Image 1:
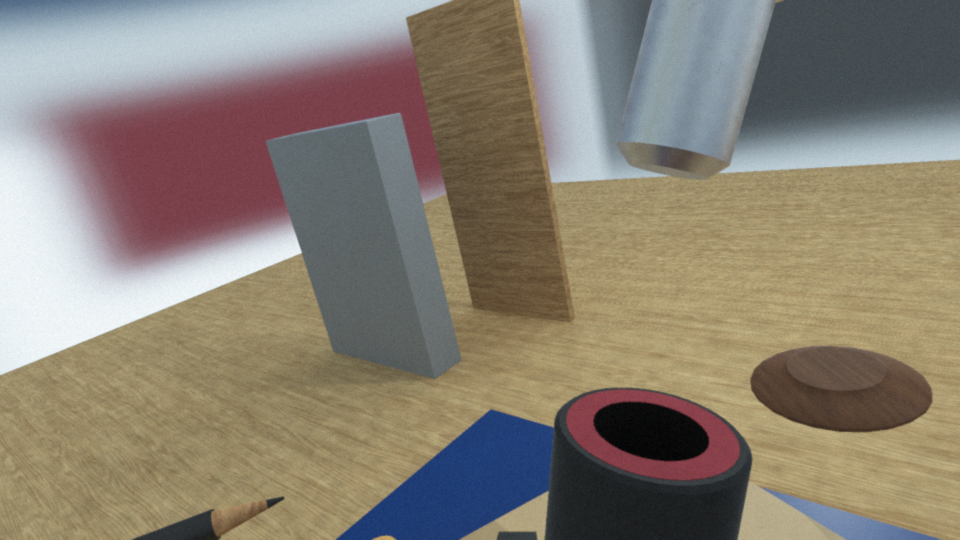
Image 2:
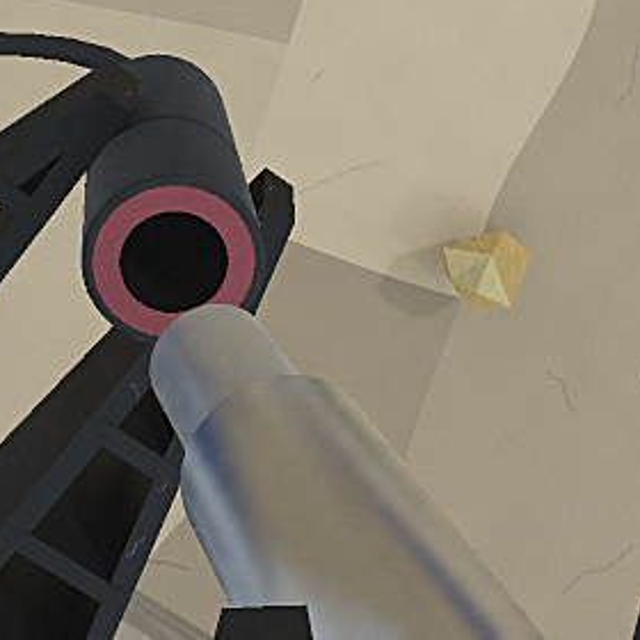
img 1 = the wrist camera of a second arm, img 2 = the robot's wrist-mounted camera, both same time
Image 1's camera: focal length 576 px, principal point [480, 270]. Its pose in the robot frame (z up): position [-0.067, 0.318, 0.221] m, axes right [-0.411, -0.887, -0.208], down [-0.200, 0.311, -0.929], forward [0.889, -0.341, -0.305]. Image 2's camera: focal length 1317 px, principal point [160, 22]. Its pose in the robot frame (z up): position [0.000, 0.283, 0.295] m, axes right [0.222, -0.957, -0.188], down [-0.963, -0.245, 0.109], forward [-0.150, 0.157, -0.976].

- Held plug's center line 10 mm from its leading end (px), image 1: [703, 33]
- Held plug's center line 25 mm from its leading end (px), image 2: [356, 591]
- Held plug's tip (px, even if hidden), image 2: [205, 353]
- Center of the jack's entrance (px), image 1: [649, 429]
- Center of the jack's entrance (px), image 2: [173, 262]
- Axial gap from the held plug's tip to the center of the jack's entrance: 20.0 mm
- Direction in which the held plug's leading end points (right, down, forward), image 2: [-0.26, -0.22, 0.94]
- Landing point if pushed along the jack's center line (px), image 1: [636, 413]
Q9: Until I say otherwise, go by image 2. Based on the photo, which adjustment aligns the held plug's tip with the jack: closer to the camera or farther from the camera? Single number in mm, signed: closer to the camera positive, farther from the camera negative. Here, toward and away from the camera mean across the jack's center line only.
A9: -2.0
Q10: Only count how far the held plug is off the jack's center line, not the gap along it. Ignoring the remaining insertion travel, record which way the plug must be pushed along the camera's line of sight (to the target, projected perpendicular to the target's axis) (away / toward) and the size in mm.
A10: Away, 2.0 mm
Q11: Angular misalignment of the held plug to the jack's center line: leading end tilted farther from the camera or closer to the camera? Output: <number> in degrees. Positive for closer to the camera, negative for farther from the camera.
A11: +2
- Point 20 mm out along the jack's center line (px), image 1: [683, 175]
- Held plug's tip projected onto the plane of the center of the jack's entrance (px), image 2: [187, 237]
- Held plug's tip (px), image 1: [667, 171]
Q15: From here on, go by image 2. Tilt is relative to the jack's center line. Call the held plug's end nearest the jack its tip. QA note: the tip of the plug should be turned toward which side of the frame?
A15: Right
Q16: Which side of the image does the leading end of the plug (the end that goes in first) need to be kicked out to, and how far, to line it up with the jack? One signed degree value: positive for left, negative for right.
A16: -13°
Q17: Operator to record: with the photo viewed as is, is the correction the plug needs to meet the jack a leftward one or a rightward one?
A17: Leftward
